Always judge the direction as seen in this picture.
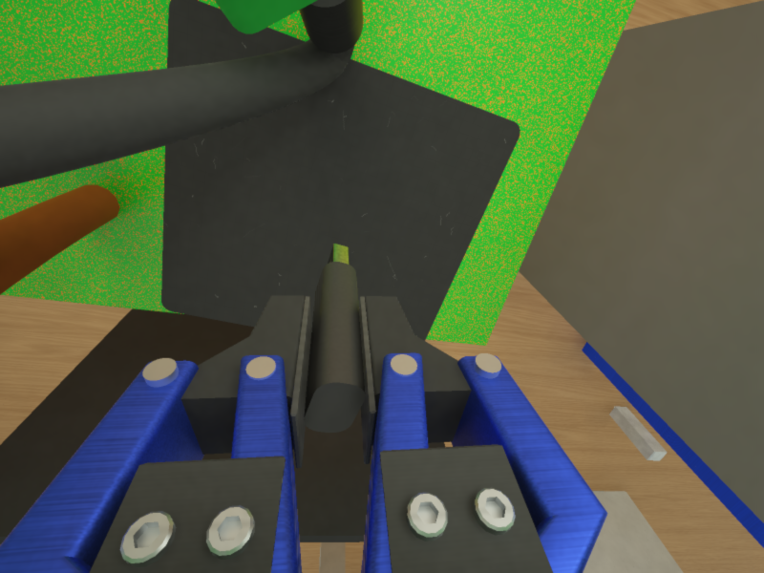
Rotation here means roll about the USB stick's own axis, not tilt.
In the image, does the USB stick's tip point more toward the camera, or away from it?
Away
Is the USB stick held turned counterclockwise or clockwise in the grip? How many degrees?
Clockwise, 15°
